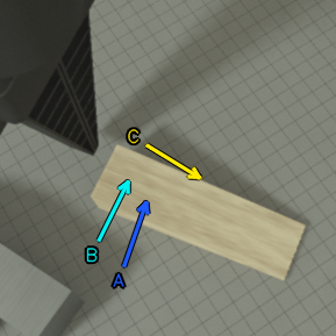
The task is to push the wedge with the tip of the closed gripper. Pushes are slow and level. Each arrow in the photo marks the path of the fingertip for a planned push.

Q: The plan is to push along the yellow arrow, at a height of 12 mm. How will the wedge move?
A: It slides along with almost no turn.
